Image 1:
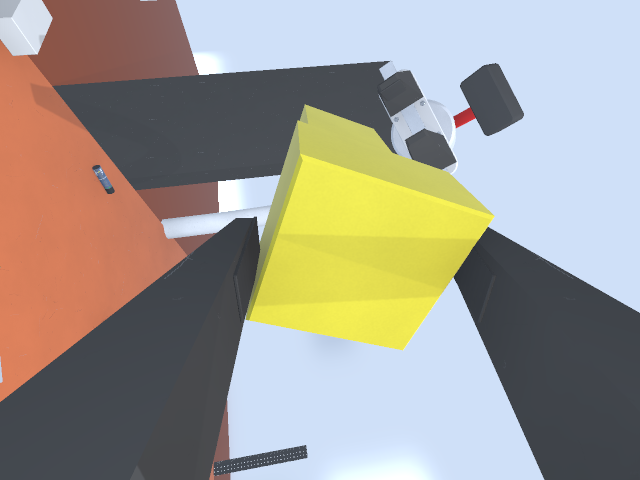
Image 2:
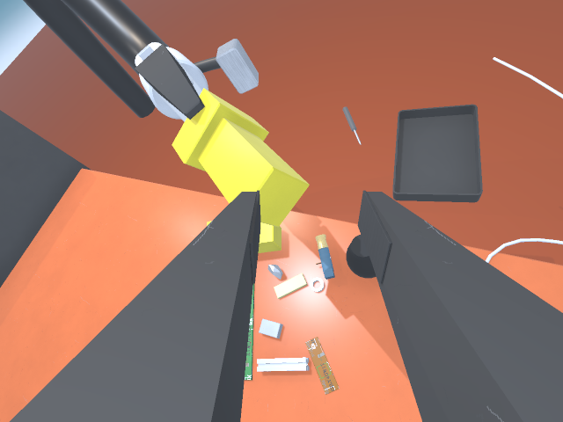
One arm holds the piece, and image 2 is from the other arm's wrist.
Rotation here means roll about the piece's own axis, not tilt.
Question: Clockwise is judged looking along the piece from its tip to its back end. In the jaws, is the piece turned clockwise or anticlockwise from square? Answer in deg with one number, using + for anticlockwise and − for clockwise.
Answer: 19.5
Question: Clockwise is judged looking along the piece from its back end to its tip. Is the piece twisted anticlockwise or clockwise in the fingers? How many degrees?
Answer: 19.5° clockwise
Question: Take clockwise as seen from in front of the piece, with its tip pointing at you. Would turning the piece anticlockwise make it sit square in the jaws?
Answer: no
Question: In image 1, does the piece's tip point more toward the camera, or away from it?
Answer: away
